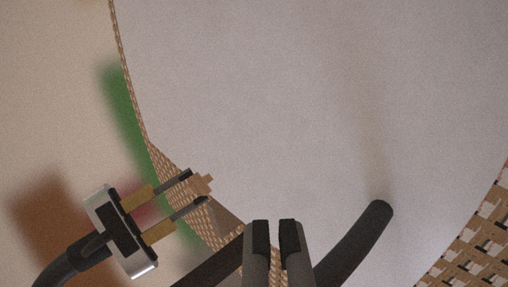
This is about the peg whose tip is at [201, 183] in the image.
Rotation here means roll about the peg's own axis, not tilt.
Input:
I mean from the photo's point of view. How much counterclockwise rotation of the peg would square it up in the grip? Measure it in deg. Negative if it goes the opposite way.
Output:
-6

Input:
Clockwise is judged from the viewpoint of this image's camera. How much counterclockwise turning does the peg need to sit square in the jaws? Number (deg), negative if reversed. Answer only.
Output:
-6

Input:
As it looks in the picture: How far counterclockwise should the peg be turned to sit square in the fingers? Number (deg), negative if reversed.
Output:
-6
